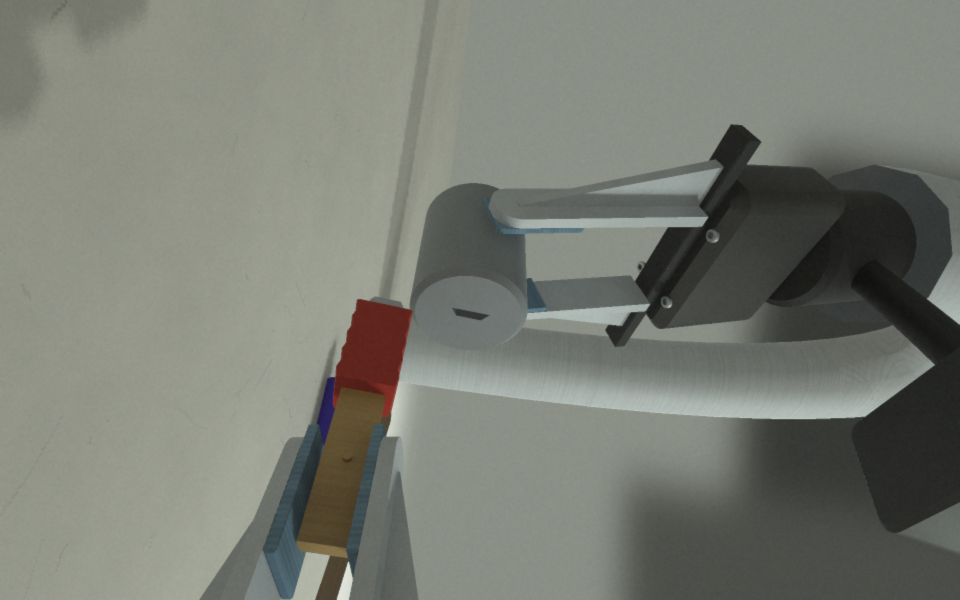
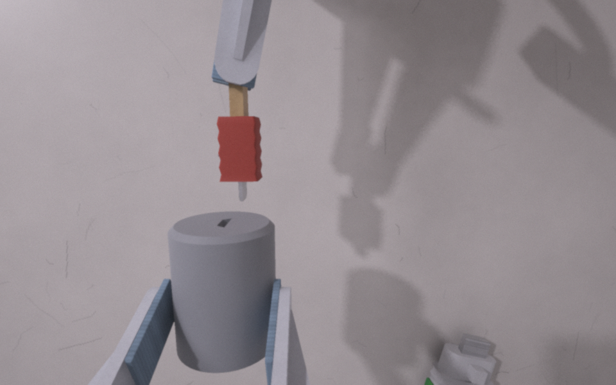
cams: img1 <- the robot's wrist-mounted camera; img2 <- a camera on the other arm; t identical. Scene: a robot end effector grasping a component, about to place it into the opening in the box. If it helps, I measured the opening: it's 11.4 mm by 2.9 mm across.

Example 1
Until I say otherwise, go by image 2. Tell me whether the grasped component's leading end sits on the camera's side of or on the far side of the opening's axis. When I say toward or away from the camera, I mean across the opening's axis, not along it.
Far side
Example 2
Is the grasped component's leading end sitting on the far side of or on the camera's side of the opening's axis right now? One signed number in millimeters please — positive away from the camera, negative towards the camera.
+22.9
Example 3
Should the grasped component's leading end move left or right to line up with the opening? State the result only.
Left
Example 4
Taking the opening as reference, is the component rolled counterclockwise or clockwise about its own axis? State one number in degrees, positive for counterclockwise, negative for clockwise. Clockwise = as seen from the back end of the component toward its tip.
0
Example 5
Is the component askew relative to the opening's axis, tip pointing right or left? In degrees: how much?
0°
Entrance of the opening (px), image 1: [469, 314]
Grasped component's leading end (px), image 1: [387, 300]
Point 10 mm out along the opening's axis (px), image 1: [467, 340]
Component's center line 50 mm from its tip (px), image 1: [345, 465]
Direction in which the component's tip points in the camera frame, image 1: [0.06, -0.70, 0.71]
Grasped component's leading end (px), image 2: [242, 199]
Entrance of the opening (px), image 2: [223, 222]
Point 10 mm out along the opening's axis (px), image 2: [222, 193]
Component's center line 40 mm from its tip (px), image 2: [238, 97]
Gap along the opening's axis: 2.8 mm
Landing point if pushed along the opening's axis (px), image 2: [243, 206]
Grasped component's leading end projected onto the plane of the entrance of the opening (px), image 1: [389, 293]
